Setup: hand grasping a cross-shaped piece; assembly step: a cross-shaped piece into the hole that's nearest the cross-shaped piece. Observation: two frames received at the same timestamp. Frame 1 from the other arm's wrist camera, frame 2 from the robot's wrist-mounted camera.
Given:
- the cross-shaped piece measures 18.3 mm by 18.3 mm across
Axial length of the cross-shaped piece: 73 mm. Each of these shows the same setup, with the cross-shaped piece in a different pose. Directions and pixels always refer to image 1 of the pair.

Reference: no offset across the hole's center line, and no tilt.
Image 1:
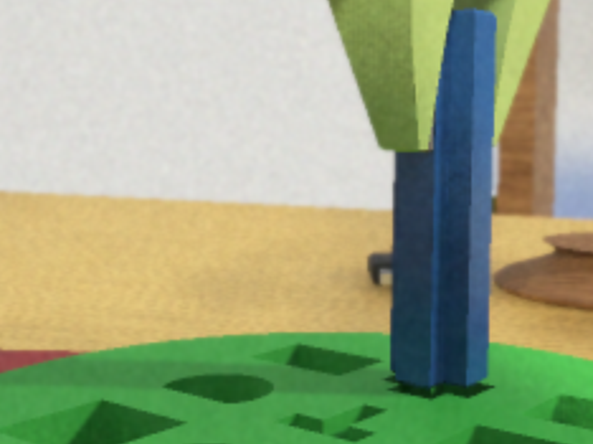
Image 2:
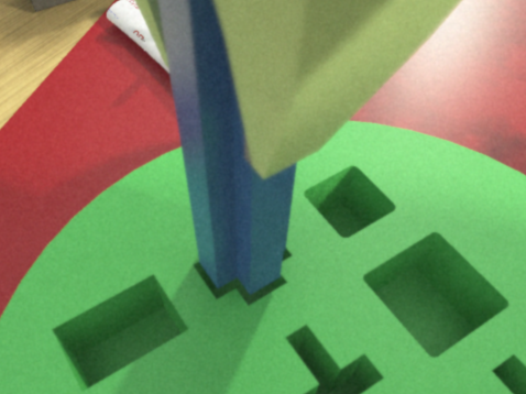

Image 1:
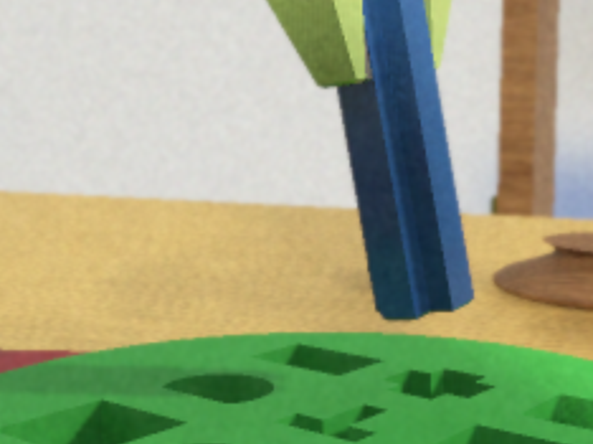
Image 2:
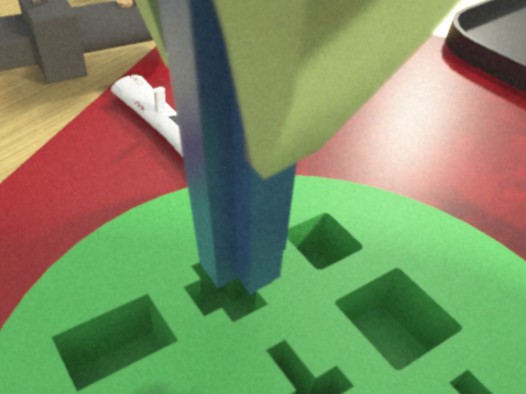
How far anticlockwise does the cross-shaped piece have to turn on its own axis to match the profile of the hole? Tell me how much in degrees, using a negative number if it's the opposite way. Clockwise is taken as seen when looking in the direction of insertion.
0
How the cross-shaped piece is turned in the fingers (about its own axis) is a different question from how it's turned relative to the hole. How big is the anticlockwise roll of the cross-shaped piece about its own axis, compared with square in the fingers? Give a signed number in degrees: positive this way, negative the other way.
0
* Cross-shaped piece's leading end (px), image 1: [425, 308]
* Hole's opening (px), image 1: [438, 383]

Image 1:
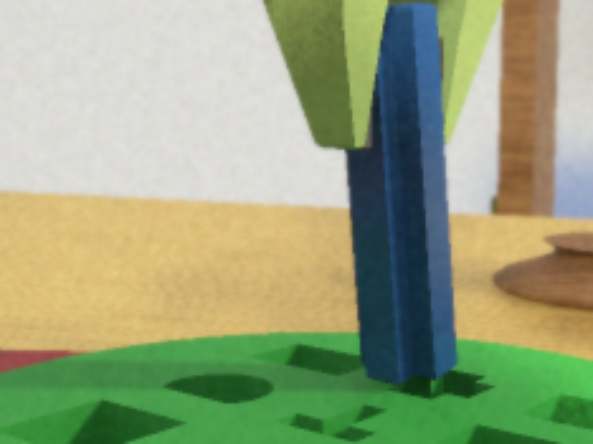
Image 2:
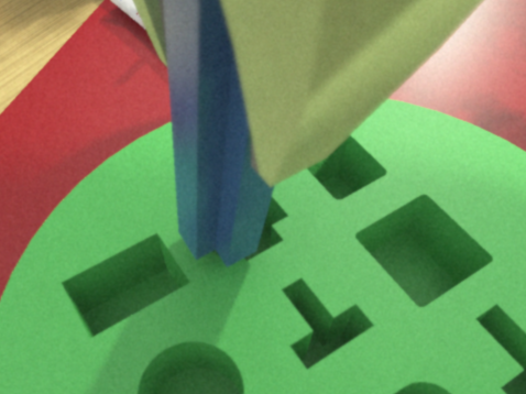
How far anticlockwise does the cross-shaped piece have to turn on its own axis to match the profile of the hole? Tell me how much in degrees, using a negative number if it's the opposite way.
0
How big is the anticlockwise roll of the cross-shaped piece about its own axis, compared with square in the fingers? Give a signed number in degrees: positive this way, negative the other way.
0
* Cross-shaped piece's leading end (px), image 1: [409, 367]
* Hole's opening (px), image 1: [438, 383]

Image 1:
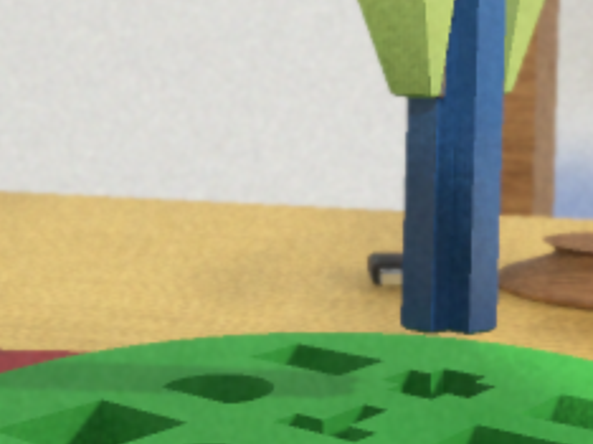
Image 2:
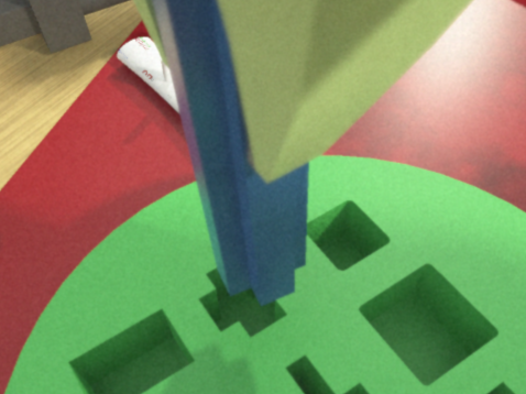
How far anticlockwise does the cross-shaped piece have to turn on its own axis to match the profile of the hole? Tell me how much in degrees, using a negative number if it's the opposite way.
+10
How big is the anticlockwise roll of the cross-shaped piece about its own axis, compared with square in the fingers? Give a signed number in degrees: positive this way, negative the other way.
-10
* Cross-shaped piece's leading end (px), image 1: [447, 327]
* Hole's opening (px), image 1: [438, 383]

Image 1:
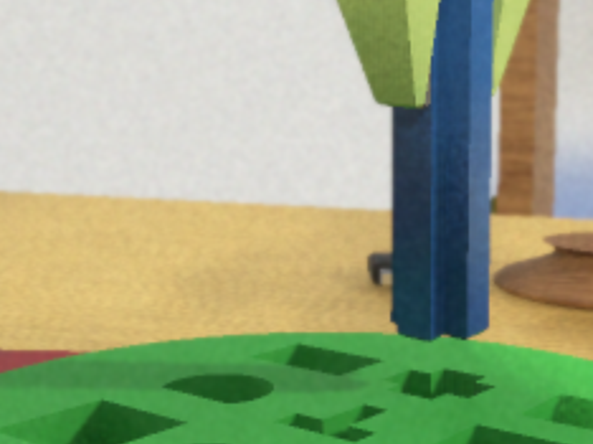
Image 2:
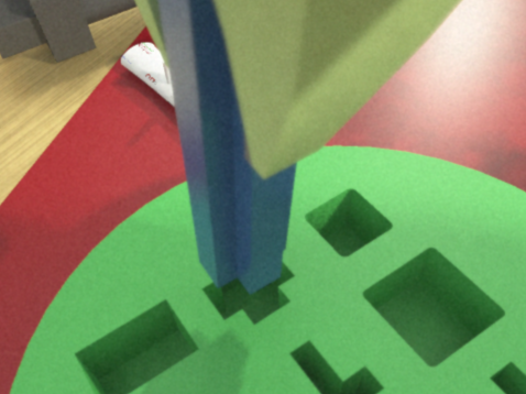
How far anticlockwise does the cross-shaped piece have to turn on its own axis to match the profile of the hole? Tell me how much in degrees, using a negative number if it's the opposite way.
+1
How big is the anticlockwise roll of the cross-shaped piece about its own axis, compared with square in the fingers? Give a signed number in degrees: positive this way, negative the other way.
0
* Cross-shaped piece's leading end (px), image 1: [439, 328]
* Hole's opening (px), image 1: [438, 383]
